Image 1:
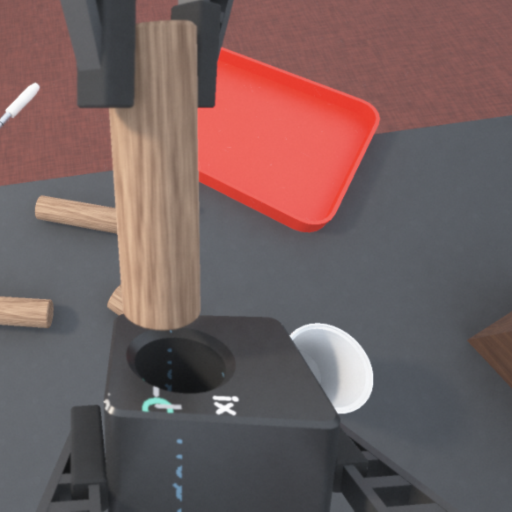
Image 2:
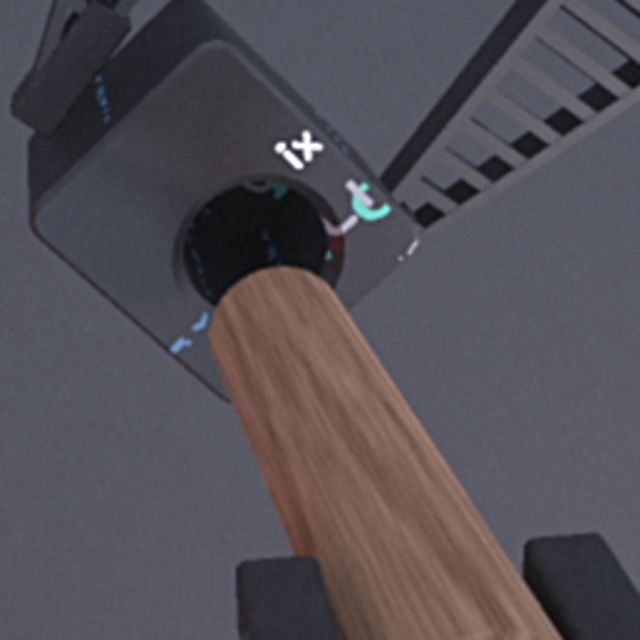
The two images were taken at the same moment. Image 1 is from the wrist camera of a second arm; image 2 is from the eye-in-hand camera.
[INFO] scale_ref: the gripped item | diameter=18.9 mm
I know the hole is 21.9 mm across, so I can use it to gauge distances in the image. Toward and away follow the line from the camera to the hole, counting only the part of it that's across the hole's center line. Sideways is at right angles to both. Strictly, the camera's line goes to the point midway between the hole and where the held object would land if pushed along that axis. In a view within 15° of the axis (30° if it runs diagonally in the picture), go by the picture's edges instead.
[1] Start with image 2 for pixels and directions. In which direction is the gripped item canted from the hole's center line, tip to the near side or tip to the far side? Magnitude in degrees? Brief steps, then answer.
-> If it were straight, the gripped item would be seen about 33° from end-on
It's seen about 34° from end-on
Its back end leans 34 - 33 = 1° to the far side, so its tip points to the near side
Final answer: Near side, 1°

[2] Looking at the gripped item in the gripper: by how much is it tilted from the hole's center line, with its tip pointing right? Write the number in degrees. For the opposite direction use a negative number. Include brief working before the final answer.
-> Tip at (274, 326)
50 mm back along its center line: (415, 593)
If it were straight, that would be at (389, 595)
The difference has a component of 24.6 px right
At about 10.31 px/mm, that's 24.6 / 10.31 = 2.4 mm
Its back end leans asin(2.4 / 50) = 3° that way, so its tip points left
Final answer: -3

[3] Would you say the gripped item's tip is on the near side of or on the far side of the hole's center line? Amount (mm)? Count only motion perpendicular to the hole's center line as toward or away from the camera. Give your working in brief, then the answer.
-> Image 2: tip at (274, 326), hole at (258, 256)
Image 1: tip at (161, 310), hole at (179, 356)
Let g be the gap along the axis, d the offset away from image 2's camera, and s the offset to the right in image 2
s ≈ -2.0 mm
In image 2 it looks 9.5 mm out along the axis: 0.49 g + 0.87 d + 0.01 s = 9.5
In image 1 it looks 10.2 mm out along the axis: 0.82 g + 0.16 d - 0.55 s = 10.2
Solving: g = 10.1 mm, d = 5.3 mm
Final answer: Far side, 5.3 mm
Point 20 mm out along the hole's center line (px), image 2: (291, 327)
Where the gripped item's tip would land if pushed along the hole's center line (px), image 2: (259, 291)
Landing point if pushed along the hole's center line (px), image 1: (161, 346)

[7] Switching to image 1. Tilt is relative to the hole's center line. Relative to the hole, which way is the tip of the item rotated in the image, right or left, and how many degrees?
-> Right, 2 degrees

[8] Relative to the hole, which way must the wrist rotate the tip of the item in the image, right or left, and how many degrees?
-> Left, 2 degrees
